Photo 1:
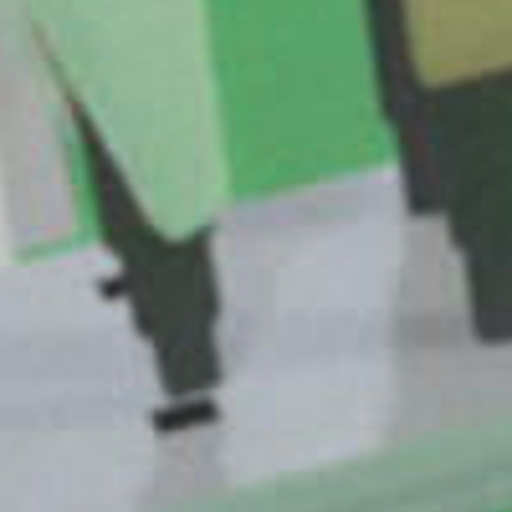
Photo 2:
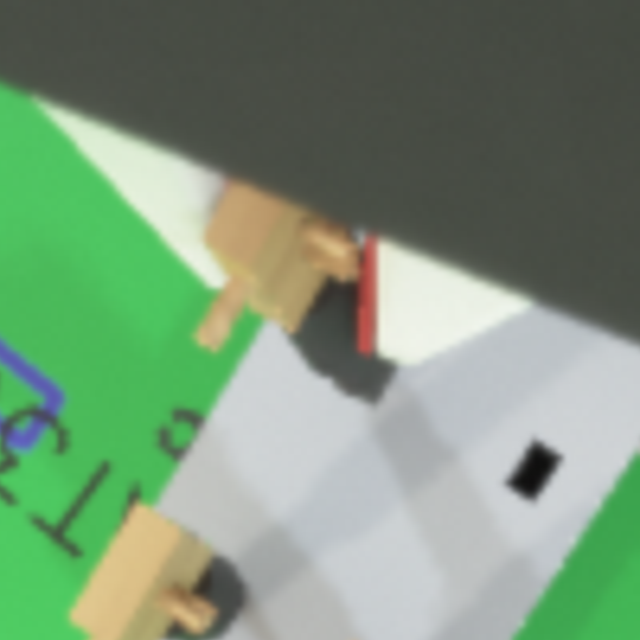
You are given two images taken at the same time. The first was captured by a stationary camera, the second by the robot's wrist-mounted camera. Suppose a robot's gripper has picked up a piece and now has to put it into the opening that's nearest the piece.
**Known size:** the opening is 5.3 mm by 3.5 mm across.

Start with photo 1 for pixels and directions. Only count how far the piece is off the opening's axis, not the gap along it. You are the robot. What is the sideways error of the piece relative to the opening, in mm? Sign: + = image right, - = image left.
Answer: +0.9 mm
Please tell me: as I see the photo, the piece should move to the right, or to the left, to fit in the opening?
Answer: To the left
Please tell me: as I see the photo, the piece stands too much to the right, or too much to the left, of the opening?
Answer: Too much to the right
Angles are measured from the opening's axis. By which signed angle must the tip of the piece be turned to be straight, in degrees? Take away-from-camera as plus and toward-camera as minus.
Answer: -7°
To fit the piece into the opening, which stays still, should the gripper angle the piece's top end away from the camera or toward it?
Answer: Angle the top end 7 degrees away from the camera.
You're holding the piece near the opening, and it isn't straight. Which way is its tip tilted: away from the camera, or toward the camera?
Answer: away
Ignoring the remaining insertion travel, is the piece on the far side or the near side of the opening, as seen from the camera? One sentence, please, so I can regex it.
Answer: It is on the far side.
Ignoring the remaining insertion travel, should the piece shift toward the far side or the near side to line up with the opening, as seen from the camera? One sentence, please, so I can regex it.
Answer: It should shift toward the near side.
